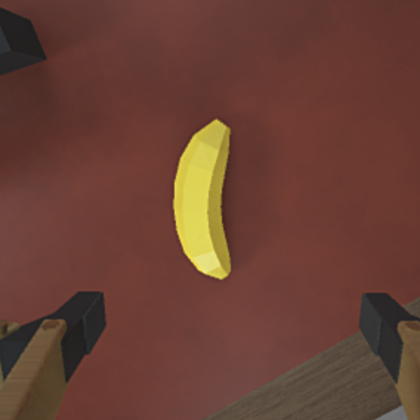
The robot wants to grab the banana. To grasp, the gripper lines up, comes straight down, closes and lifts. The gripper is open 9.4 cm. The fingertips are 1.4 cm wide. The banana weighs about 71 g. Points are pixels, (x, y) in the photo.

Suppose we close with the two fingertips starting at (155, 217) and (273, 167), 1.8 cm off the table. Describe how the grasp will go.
It slips out of the fingers as they lift.
